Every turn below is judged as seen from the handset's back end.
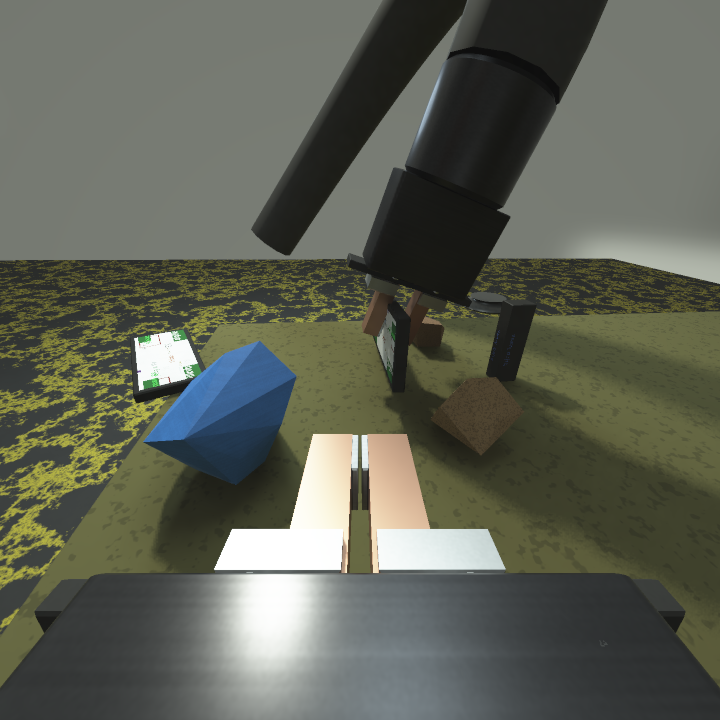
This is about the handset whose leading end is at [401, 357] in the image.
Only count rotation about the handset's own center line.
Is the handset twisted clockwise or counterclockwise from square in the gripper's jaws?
clockwise

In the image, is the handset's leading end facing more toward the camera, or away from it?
toward

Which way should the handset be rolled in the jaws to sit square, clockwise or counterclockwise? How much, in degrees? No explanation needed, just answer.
counterclockwise, 18 degrees
